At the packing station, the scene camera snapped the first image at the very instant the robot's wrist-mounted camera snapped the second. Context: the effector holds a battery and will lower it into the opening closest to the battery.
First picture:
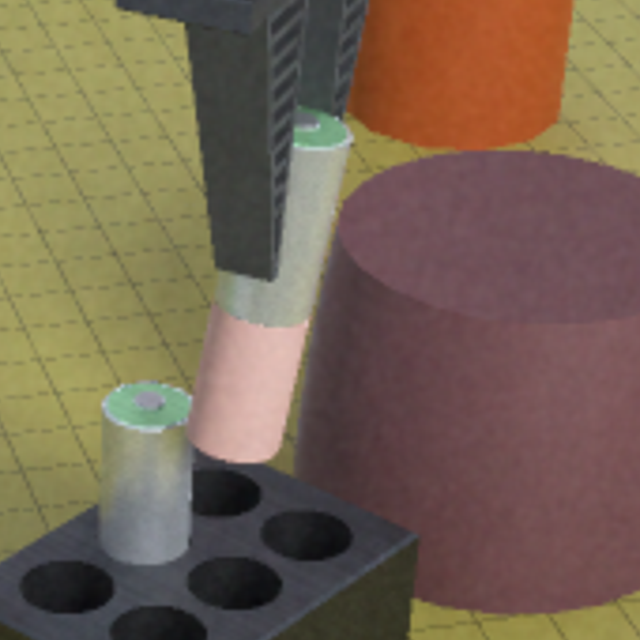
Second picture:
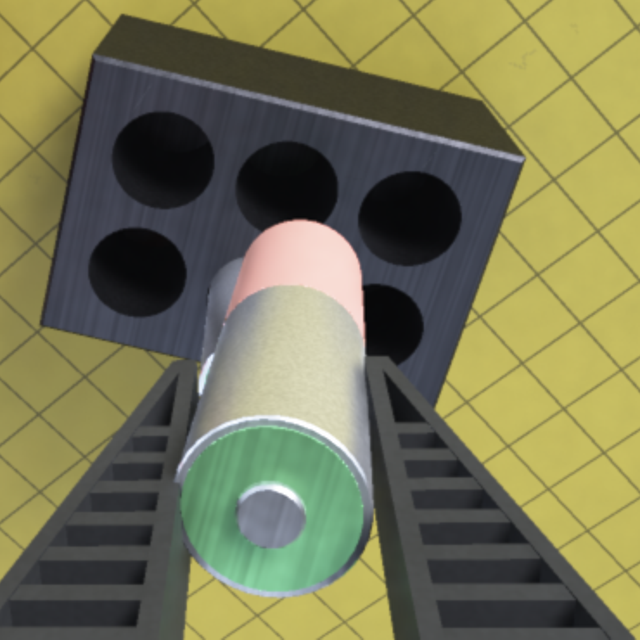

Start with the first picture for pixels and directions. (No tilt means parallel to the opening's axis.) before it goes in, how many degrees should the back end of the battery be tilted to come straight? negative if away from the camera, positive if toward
+2°
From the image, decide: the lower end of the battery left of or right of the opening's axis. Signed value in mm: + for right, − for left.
-2
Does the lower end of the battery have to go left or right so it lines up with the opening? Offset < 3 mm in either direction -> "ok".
ok
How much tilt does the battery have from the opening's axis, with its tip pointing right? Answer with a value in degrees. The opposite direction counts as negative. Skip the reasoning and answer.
-8
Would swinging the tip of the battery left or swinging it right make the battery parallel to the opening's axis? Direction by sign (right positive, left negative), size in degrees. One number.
8
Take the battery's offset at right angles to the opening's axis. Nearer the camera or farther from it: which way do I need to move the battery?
Farther from it.
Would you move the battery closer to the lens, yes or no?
No
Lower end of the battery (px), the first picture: x=232, y=439
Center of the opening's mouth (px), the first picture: x=234, y=583
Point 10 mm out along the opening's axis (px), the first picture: x=236, y=540
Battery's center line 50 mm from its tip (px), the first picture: x=284, y=202
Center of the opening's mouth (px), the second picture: x=286, y=190
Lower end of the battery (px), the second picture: x=300, y=277
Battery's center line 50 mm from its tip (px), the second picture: x=281, y=432
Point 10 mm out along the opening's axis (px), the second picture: x=288, y=210
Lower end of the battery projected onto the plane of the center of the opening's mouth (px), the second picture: x=294, y=198
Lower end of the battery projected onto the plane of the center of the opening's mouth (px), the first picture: x=223, y=584
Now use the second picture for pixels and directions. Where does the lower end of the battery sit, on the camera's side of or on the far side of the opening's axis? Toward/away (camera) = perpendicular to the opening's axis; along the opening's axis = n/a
Far side
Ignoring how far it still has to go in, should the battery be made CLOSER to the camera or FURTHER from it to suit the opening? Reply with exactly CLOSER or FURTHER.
CLOSER
